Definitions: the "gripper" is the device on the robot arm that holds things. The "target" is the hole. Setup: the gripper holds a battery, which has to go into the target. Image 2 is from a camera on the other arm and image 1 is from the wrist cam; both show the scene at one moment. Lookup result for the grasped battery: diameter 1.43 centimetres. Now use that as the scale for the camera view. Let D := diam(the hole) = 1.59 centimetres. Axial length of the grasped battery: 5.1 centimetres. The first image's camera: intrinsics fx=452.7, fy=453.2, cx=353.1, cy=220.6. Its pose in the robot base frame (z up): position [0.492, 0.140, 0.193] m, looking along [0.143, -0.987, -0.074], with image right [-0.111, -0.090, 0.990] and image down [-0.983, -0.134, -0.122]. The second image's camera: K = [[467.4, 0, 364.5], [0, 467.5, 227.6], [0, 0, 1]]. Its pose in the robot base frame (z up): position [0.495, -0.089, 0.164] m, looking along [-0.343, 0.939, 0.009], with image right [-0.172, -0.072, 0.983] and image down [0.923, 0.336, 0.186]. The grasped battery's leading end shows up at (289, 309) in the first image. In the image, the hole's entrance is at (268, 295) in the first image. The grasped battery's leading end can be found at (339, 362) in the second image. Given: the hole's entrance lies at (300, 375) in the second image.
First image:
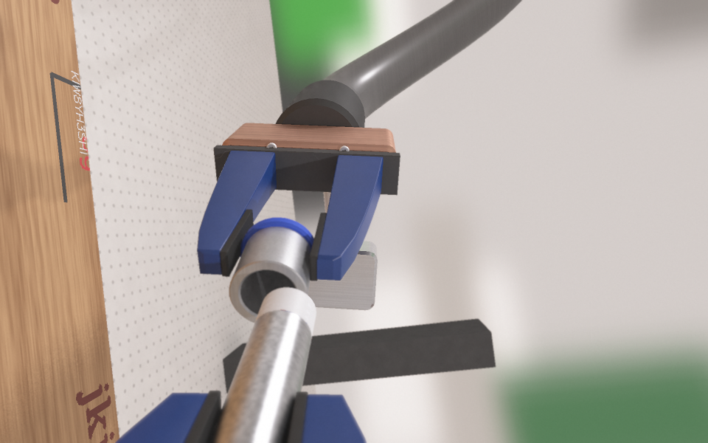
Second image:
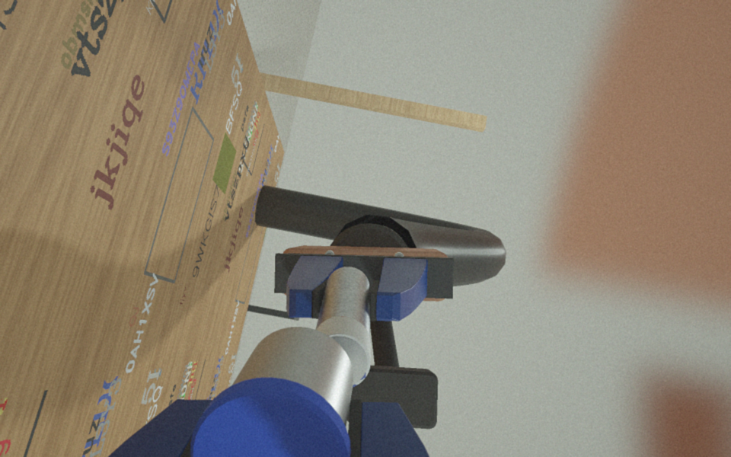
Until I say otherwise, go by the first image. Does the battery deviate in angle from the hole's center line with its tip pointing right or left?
right

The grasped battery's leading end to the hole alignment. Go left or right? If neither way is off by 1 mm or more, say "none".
left

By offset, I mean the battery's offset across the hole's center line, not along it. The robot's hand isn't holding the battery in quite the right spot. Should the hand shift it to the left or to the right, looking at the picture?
It should shift it to the left.

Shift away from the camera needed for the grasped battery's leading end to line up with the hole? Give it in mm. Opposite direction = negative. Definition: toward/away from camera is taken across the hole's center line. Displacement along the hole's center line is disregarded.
3.5

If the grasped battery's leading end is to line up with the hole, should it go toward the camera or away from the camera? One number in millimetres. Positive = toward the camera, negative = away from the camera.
-3.5
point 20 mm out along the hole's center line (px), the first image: (255, 342)
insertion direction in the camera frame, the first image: [-0.02, -0.43, 0.90]
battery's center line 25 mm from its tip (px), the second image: (344, 317)
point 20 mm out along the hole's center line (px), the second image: (316, 332)
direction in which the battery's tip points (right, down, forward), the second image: [0.00, 0.22, -0.97]
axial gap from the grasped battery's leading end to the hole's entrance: 9.4 mm
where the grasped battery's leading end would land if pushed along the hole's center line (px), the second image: (334, 385)
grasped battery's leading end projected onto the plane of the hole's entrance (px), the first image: (293, 289)
